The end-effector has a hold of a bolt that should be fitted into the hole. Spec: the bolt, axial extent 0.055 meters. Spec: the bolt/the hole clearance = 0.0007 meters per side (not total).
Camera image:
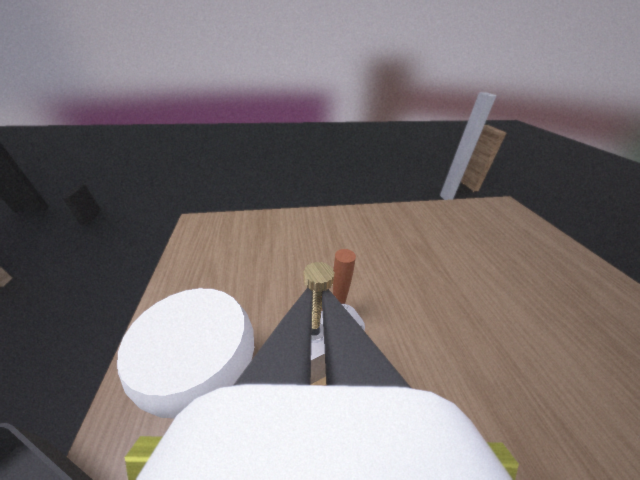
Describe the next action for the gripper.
It's lined up and straight, so slide it straight in.
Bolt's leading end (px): [314, 324]
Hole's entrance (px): [314, 330]
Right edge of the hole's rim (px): [320, 330]
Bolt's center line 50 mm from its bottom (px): [318, 278]
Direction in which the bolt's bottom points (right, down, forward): [-0.05, 0.78, 0.62]
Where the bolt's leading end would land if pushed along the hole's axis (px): [314, 330]
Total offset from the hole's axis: 0.2 mm
